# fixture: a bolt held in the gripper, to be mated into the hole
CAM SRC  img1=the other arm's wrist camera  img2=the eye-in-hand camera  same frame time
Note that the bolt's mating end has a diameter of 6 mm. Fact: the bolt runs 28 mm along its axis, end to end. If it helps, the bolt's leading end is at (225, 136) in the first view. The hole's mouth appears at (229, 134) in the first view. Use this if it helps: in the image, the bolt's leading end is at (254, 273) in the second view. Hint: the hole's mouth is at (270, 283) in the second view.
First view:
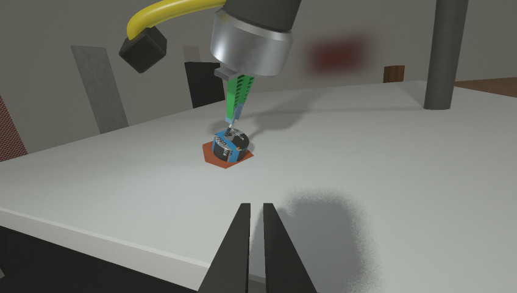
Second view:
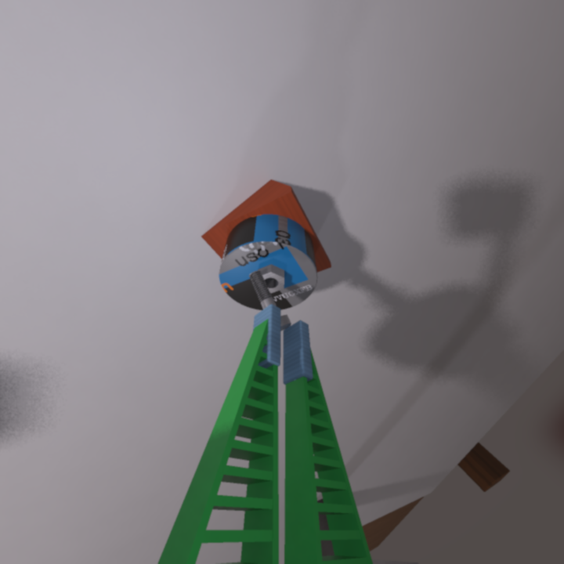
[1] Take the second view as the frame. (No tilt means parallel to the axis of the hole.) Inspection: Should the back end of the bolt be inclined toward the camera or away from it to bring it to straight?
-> The back end should be inclined 24° toward the camera.

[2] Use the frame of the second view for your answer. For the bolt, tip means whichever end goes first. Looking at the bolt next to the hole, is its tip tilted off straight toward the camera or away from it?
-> Its tip is tilted off toward the camera.

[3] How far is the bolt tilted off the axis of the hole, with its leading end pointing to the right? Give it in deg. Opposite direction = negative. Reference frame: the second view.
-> -27

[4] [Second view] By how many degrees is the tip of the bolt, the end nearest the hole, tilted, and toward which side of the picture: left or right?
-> 27° to the left

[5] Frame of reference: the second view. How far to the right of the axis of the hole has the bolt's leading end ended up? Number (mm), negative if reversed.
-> -7.8

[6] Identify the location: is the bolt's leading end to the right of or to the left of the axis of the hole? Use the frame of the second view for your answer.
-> Left

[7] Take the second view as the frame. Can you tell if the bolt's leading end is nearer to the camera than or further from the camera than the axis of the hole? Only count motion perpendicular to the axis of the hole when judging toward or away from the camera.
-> Nearer

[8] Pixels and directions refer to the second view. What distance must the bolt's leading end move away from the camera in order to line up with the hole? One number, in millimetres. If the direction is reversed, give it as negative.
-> 7.5

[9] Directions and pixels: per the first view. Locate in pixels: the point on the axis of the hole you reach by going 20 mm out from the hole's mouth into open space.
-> (232, 122)

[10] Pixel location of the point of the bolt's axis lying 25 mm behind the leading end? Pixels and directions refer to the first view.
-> (233, 120)

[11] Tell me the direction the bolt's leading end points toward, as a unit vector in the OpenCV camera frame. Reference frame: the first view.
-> [-0.49, 0.87, 0.06]

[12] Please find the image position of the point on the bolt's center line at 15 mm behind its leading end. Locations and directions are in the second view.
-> (267, 302)

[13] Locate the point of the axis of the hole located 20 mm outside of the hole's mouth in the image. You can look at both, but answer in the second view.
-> (269, 316)

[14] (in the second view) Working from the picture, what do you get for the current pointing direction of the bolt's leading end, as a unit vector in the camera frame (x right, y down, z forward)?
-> [-0.41, -0.87, 0.28]

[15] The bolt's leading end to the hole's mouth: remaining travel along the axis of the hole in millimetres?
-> 1.7 mm

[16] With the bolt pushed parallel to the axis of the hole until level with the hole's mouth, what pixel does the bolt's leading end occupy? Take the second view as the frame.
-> (255, 270)

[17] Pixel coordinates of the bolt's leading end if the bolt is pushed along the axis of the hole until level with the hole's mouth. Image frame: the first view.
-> (224, 137)

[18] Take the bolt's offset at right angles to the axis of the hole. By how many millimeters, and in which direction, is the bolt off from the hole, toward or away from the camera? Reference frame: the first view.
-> 9.3 mm toward the camera

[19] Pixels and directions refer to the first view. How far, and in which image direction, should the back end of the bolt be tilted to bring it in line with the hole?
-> 15° to the left

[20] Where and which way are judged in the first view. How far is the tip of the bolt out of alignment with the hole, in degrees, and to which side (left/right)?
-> 15 degrees, left

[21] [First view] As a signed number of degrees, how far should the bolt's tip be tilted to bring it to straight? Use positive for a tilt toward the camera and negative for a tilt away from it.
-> -32°
